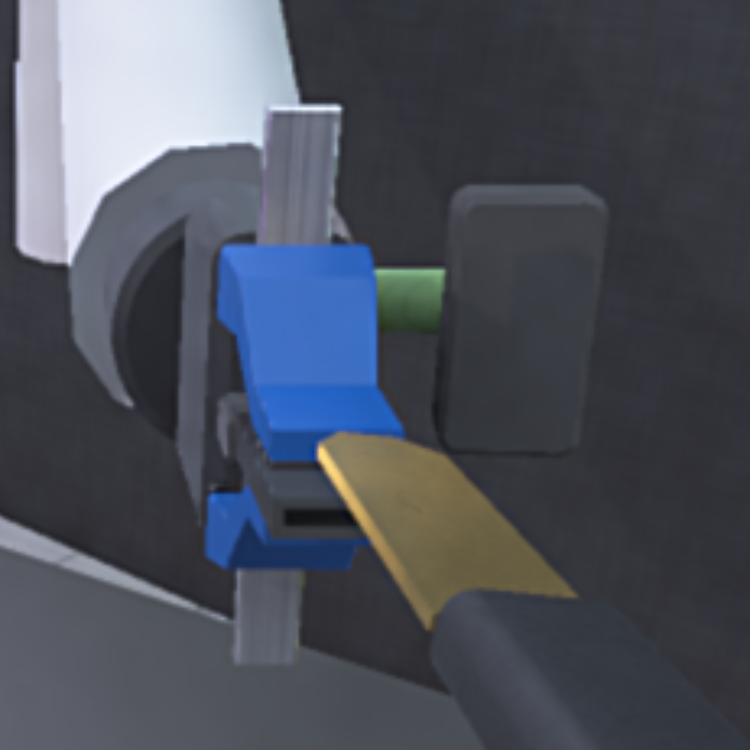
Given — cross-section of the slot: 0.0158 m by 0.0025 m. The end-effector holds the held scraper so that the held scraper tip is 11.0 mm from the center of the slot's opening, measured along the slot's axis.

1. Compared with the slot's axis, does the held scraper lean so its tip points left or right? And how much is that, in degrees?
0°
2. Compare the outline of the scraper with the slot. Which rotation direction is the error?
Clockwise
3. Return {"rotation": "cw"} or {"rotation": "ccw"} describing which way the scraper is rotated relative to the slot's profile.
{"rotation": "cw"}
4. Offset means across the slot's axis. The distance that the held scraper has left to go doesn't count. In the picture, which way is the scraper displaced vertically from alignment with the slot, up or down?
Up
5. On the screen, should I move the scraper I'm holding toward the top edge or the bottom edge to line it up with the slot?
bottom
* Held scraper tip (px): [367, 438]
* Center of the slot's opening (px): [343, 518]
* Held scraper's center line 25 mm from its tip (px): [415, 499]
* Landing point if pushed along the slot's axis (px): [349, 415]
